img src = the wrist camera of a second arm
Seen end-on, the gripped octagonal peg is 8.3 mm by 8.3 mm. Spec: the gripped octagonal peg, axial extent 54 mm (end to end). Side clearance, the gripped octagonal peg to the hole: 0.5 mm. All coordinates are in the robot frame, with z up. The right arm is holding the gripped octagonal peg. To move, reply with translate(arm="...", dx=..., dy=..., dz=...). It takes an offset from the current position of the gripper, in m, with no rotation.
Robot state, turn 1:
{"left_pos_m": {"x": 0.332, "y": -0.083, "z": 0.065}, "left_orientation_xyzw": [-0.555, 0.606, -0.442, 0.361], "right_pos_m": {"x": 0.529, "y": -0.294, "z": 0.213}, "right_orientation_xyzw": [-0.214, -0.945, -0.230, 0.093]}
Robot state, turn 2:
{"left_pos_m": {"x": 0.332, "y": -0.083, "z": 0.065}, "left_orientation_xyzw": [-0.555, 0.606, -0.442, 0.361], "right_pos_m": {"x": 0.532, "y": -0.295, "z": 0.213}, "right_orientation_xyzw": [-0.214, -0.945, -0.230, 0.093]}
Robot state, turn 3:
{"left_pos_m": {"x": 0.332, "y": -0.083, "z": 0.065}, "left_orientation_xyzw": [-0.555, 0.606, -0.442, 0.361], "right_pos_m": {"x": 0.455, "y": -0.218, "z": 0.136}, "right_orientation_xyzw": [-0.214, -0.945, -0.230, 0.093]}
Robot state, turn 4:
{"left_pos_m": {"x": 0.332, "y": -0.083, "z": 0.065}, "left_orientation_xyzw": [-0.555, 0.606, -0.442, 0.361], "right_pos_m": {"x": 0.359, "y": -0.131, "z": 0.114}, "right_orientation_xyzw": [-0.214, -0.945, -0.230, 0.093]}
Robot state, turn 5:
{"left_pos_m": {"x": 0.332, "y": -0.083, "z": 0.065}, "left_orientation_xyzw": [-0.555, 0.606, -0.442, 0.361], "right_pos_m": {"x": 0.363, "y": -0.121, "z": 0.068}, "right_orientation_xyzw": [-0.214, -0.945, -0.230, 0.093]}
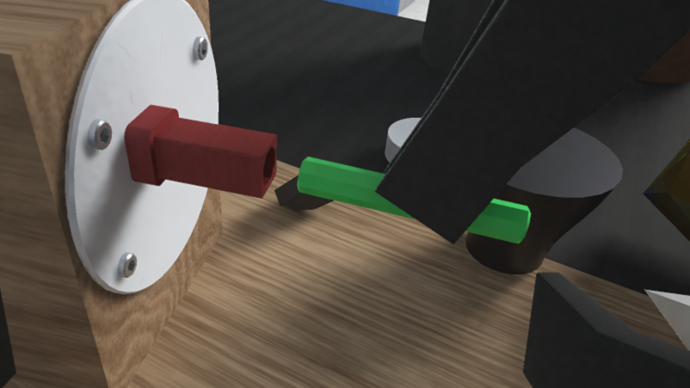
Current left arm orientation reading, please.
[-0.555, 0.606, -0.442, 0.361]
